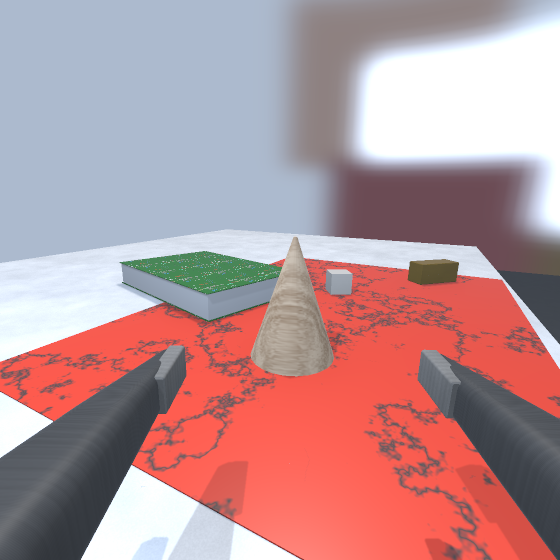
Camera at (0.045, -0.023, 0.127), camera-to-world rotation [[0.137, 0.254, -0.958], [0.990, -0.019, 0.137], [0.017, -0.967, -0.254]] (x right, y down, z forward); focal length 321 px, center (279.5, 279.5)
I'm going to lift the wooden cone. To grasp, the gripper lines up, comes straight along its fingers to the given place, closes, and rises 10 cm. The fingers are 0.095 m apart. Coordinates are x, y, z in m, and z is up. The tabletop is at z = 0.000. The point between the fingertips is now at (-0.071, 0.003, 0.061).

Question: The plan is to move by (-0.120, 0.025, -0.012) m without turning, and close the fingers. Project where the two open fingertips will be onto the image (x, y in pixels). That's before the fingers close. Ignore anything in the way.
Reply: (242, 297) and (362, 299)

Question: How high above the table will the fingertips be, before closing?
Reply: 0.049 m

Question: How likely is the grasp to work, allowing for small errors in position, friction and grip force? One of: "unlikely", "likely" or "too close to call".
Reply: likely

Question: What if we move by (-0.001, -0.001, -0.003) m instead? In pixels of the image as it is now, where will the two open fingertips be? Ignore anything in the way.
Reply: (185, 367) and (414, 370)

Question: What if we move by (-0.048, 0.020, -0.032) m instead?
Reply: (236, 368) and (398, 371)

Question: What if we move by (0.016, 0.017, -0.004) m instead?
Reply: (228, 390) and (485, 394)

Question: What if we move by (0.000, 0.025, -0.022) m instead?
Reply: (248, 404) and (466, 408)

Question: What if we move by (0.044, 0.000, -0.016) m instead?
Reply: (167, 487) and (494, 492)

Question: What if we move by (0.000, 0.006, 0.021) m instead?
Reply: (198, 311) and (439, 315)

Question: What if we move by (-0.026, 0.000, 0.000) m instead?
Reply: (193, 334) and (389, 337)

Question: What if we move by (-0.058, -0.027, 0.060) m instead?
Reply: (142, 204) and (325, 207)
